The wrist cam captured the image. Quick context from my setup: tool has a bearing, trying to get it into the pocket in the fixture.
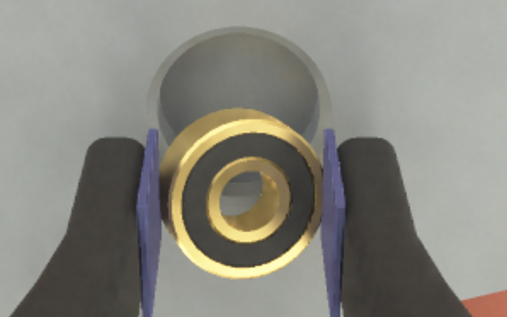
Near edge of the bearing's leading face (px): (229, 108)
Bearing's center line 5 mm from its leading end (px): (248, 199)
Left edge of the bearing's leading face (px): (156, 192)
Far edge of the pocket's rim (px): (237, 187)
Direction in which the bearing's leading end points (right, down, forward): [-0.28, -0.29, 0.91]
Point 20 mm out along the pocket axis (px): (238, 212)
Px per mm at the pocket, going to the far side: 9.0
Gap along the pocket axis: 0.41 cm
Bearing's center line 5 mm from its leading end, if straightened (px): (233, 210)
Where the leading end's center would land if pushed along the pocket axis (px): (234, 168)
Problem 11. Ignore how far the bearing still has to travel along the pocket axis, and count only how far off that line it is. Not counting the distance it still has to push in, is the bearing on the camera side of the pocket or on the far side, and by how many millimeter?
On the far side, 6.1 mm.
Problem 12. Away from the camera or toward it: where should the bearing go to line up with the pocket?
Toward it
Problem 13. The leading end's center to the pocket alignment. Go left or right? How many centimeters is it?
0.04 cm right
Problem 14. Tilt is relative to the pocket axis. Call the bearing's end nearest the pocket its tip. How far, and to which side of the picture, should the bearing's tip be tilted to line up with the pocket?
16° to the right
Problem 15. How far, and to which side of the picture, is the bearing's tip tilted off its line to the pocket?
16° to the left
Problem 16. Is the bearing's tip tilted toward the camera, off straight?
No.
